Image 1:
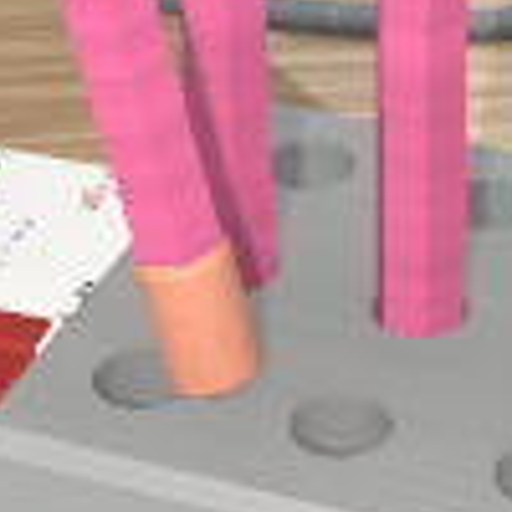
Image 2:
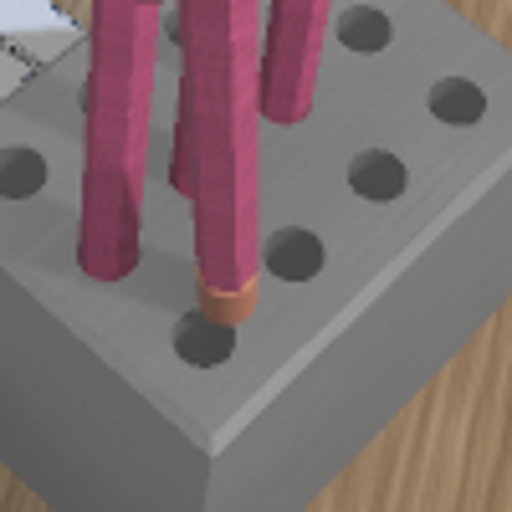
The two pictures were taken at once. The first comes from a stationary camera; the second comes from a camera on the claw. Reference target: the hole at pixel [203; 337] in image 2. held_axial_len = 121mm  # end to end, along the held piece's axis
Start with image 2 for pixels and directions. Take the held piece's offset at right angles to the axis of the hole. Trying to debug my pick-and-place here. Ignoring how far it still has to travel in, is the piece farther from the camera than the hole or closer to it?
Farther
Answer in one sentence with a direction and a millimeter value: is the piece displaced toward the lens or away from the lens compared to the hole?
It is displaced 5 mm away from the lens.
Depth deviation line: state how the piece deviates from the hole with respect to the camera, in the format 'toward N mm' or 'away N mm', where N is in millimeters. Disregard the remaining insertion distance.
away 5 mm
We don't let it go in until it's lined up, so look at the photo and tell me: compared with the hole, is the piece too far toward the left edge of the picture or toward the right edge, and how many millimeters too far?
Toward the right edge, 2 mm
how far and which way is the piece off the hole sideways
2 mm right
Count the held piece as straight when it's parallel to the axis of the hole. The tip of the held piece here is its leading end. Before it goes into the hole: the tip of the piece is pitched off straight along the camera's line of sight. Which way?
Away from the lens
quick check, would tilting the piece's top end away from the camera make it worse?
no
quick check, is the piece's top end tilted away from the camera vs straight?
no
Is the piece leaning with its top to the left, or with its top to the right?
Top to the left
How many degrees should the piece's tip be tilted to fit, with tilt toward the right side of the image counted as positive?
-4°
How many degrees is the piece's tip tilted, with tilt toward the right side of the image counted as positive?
4°
